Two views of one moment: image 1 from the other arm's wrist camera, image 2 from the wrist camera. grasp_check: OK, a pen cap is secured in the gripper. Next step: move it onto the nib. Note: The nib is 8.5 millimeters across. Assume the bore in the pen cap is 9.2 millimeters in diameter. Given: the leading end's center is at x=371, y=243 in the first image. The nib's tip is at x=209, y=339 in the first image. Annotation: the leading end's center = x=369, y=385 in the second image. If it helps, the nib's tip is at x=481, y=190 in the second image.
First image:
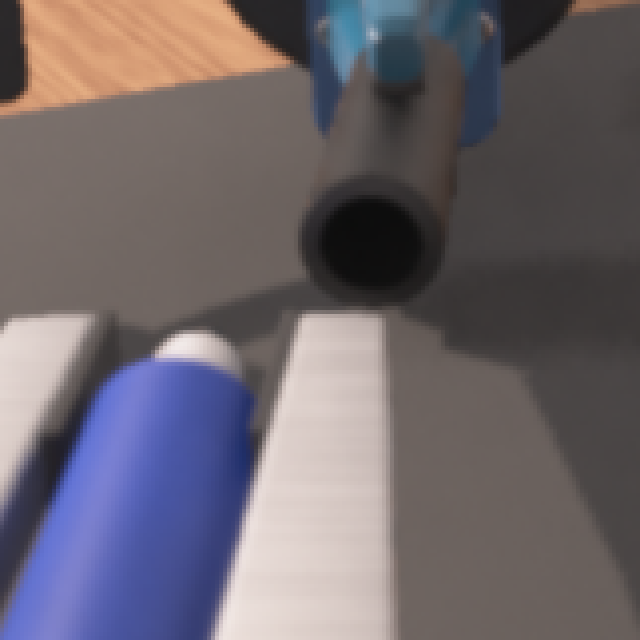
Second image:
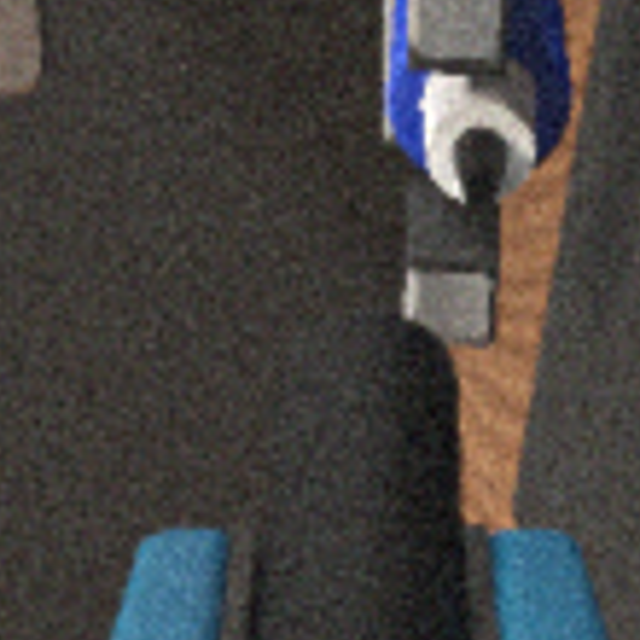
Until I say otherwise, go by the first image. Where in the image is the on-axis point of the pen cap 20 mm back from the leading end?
x=390, y=161
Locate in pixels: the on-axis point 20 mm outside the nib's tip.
x=239, y=242
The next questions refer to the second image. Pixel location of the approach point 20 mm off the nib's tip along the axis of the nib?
x=483, y=327
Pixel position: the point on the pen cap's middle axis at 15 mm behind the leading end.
x=365, y=504
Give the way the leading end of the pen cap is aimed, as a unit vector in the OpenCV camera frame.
[0.03, -0.55, 0.84]
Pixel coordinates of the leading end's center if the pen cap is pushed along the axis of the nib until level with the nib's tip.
x=370, y=367
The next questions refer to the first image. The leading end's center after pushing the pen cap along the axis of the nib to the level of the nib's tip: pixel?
x=369, y=257
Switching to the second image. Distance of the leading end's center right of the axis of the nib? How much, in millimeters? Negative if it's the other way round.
-7.3
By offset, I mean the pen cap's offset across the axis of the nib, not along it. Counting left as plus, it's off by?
7.3 mm
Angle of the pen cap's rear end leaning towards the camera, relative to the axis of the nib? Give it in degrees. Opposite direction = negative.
-1
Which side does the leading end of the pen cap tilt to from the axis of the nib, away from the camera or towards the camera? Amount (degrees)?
1° towards
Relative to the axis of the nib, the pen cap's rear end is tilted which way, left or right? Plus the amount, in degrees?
1° right
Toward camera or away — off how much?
14.2 mm away from the camera.
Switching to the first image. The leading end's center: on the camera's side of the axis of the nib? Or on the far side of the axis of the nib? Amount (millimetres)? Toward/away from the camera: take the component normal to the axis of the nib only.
11.0 mm to the camera's side
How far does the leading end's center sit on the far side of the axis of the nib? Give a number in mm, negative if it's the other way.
-11.0
